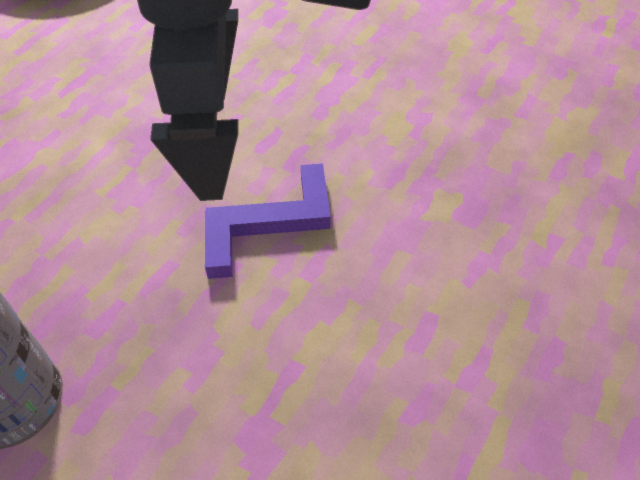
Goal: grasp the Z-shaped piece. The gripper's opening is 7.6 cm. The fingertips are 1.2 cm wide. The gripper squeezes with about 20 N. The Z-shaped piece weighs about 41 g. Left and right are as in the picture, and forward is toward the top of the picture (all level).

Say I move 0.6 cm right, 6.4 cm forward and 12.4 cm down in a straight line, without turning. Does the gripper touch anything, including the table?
No
